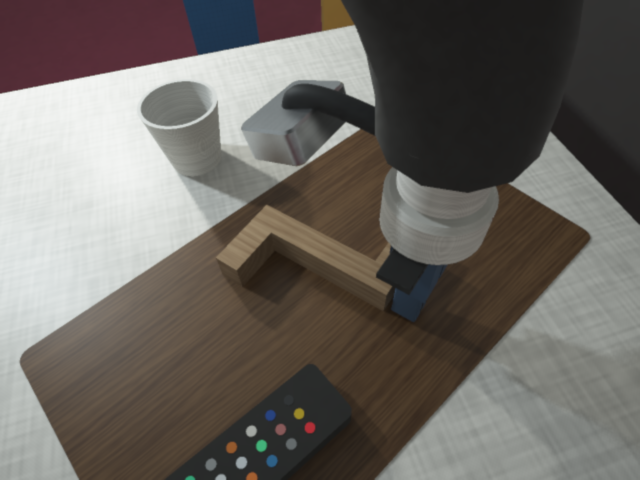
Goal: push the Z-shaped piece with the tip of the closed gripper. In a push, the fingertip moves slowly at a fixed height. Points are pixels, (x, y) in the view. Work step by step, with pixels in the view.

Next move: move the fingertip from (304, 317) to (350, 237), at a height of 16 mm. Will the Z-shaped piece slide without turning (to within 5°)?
Center of mass: (322, 255)
Looking along the push, its line passes 15 mm right of the center of mass.
Pushing on the right turns it counterclockwise.
Answer: No.
